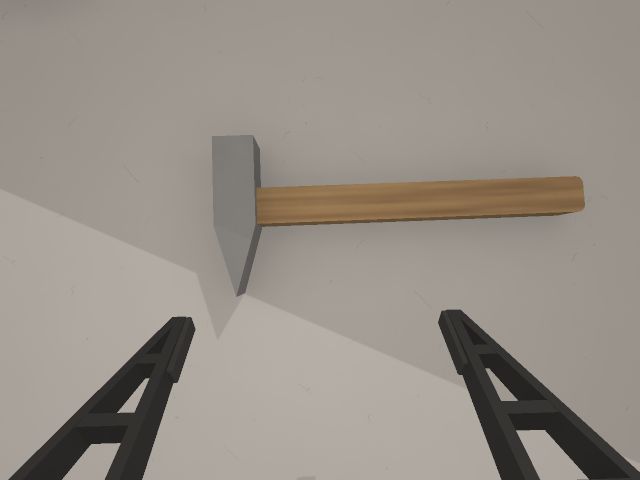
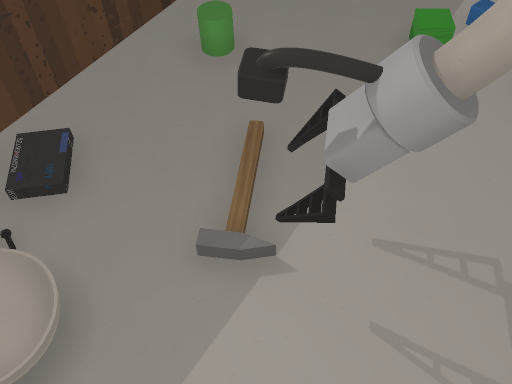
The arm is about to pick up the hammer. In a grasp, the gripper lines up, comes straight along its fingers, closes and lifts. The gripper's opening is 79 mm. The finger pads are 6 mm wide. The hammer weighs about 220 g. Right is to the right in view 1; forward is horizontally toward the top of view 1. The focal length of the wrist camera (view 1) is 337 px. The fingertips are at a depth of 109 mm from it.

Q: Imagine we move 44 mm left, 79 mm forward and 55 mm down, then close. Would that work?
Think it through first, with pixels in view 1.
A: Open fingertips: [149, 141] and [308, 138]
Their height above the table: 17 mm
Way in: clear.
The fingers overlap it by 7 mm from their tips.
Width at the pads: 19 mm
Once gripped, the pads press on it head-on.
Weight: about 220 g
Center of mass: [260, 202]
The pads can hold that.
Answer: Yes.
